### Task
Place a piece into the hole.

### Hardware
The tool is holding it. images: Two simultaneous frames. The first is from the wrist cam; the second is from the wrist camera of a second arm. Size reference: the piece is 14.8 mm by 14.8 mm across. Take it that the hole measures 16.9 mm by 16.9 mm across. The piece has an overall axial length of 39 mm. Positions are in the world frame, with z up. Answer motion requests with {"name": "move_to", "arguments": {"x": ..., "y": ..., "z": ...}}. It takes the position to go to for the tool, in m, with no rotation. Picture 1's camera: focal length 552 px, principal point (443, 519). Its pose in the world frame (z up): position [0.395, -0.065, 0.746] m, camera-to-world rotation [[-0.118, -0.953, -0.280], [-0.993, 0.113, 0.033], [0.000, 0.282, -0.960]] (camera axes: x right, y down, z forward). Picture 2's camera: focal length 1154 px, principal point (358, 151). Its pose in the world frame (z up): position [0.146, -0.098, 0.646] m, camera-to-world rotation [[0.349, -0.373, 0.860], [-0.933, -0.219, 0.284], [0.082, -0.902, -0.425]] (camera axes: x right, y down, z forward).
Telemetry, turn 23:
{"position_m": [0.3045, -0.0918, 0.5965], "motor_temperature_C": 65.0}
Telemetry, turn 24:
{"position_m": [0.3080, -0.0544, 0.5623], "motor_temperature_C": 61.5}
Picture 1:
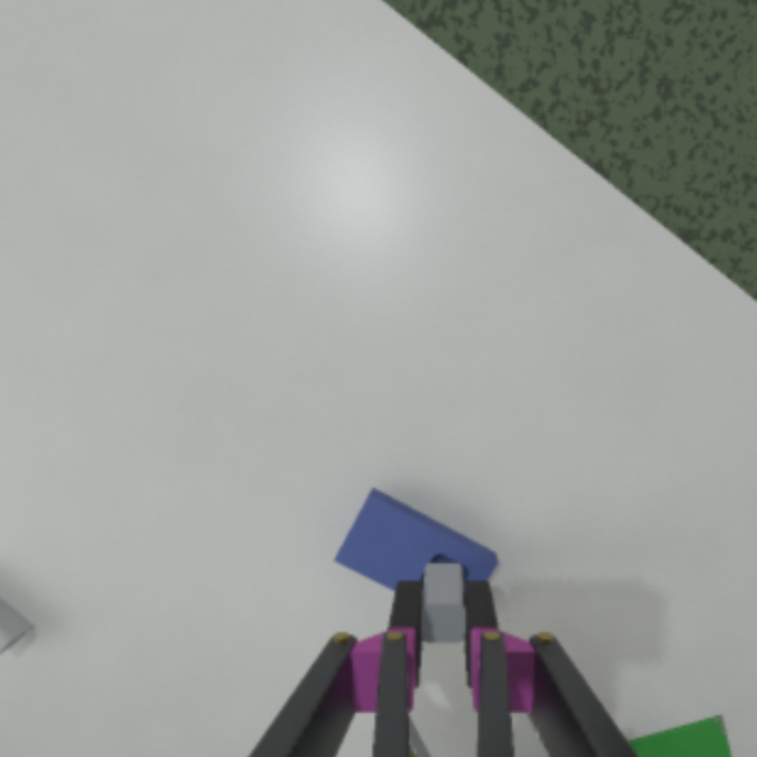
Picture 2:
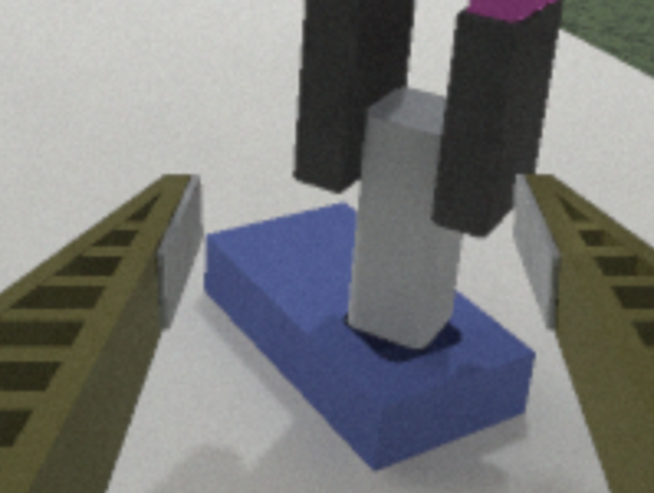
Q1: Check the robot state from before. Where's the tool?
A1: [0.3080, -0.0544, 0.5623]
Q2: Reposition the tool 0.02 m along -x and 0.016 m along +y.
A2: {"name": "move_to", "arguments": {"x": 0.2880, "y": -0.0384, "z": 0.5623}}
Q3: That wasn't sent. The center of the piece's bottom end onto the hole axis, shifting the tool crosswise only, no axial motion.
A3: {"name": "move_to", "arguments": {"x": 0.3083, "y": -0.0549, "z": 0.5623}}
